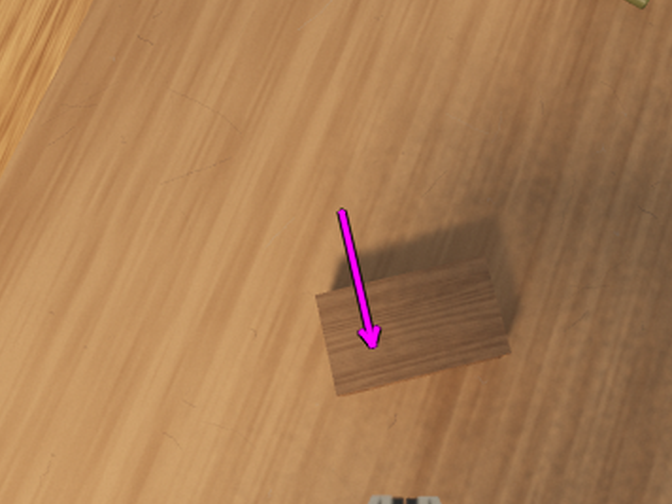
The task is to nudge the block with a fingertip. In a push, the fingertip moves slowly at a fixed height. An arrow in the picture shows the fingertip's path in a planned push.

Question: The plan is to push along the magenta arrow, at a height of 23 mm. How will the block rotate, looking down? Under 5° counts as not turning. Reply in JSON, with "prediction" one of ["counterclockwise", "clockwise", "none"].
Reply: {"prediction": "counterclockwise"}
